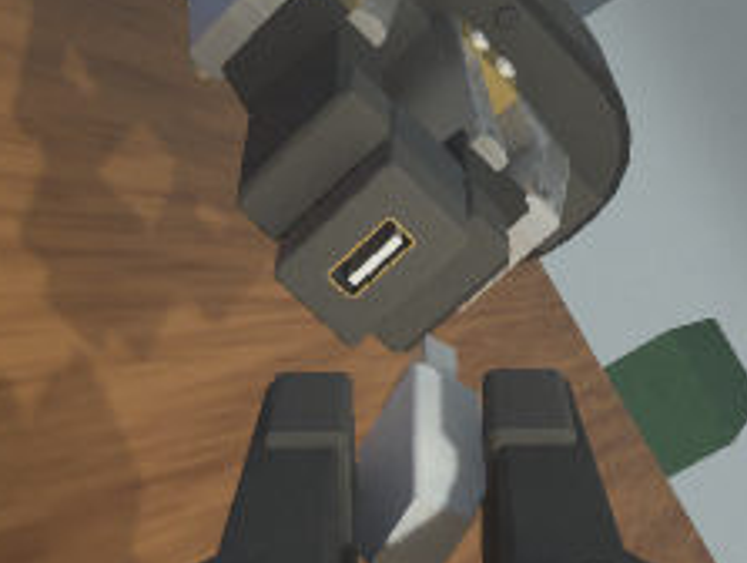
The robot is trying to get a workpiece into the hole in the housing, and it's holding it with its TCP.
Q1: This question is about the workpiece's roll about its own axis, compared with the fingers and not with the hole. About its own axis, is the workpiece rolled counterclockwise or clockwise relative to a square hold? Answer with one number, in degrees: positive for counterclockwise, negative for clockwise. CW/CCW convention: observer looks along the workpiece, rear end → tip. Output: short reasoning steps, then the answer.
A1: Across its tip, its midline runs from [402, 370] to [432, 386]
Square in the fingers, that would run from [399, 378] to [435, 378]
So it's rolled about 30° clockwise
Answer: -30
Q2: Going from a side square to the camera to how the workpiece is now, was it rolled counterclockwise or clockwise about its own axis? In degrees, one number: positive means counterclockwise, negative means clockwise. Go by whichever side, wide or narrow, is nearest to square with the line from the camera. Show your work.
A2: Across its tip, its midline runs from [402, 370] to [432, 386]
Square to the camera, that would run from [399, 378] to [435, 378]
So it's rolled about 30° clockwise
Answer: -30
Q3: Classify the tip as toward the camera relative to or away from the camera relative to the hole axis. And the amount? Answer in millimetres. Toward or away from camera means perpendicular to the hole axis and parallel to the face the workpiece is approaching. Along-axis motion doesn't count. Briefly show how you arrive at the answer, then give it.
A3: Tip at [417, 378], hole at [370, 258]
Gap along the axis ≈ 29.1 mm
Pushed straight in, it lands at [416, 288]
Its miss has a component of 28.7 px away from the camera
Scale that way ≈ 6.5 px/mm
Offset = 28.7 / 6.5 = 4.4 mm
Answer: Away, 4.4 mm
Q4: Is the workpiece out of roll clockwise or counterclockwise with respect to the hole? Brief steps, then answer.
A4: Across its tip, its midline runs from [402, 370] to [432, 386]
Matched to the hole, that would run from [405, 367] to [429, 389]
So it's rolled about 17° counterclockwise
Answer: Counterclockwise
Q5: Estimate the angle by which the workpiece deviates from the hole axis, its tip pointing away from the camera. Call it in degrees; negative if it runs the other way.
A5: 0
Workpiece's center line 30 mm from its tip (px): [418, 499]
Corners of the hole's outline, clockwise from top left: [327, 275], [389, 218], [413, 241], [351, 298]
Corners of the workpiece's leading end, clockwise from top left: [425, 333], [456, 349], [409, 422], [379, 407]
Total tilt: 0°
